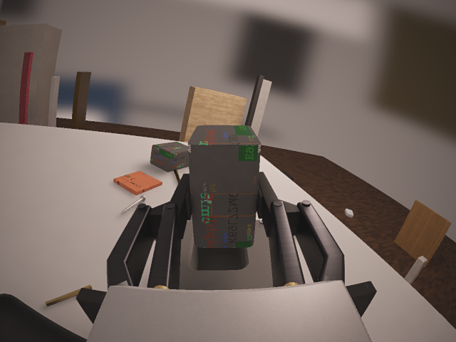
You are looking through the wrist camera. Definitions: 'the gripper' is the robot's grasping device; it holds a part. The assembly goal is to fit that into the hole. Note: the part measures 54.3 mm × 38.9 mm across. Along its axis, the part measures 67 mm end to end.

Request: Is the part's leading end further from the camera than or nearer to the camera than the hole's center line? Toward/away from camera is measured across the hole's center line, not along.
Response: Nearer

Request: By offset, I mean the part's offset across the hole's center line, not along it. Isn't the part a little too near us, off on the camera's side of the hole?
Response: Yes
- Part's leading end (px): [223, 224]
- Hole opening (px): [218, 244]
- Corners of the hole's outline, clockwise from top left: [196, 226], [241, 225], [246, 267], [189, 268]
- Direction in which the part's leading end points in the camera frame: [-0.01, 0.93, 0.37]
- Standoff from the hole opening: 27.2 mm
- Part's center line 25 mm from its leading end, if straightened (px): [222, 193]
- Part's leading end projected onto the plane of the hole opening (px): [224, 252]
